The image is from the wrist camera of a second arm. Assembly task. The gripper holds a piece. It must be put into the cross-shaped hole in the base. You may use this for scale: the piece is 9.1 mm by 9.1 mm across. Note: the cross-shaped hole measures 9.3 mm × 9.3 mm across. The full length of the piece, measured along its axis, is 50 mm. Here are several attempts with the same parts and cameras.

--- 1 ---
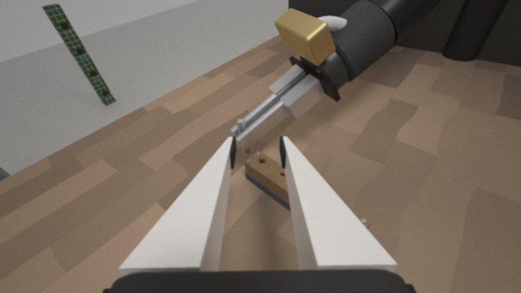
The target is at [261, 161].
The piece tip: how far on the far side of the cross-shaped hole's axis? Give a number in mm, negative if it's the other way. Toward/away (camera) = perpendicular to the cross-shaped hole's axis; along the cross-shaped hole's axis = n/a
19.8

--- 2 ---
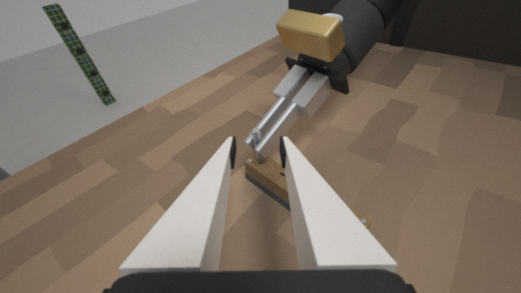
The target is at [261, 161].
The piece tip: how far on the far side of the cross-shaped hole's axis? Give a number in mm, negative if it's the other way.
0.1
